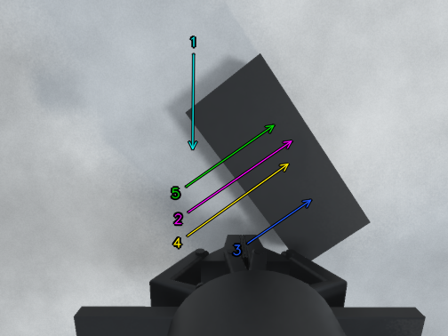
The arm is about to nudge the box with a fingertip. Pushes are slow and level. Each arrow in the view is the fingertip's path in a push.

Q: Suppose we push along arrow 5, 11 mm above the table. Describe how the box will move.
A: It slides, and turns clockwise by about 50° (seen from above).

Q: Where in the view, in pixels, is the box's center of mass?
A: (278, 166)

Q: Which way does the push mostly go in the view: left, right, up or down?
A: right

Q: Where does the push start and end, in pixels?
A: From (186, 186) to (273, 125)
